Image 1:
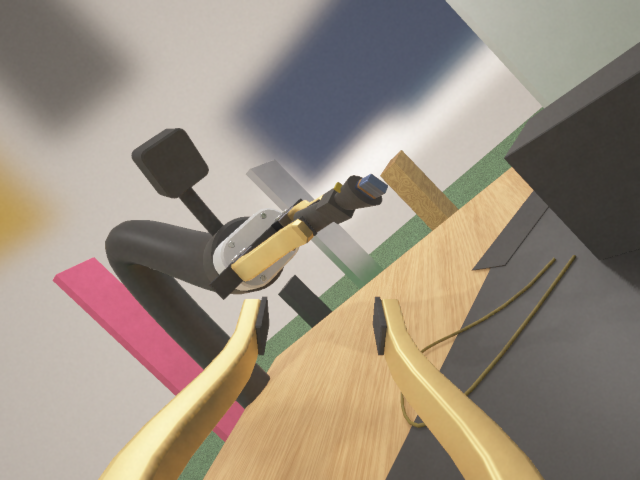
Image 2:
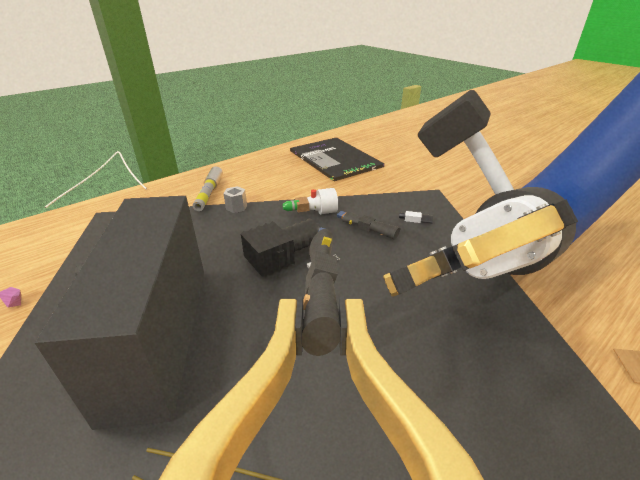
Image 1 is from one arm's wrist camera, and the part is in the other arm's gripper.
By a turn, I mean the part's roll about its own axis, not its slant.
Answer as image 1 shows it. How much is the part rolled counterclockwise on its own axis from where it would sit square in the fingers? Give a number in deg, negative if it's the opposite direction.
17

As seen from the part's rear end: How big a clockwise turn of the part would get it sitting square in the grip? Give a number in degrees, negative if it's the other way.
-17
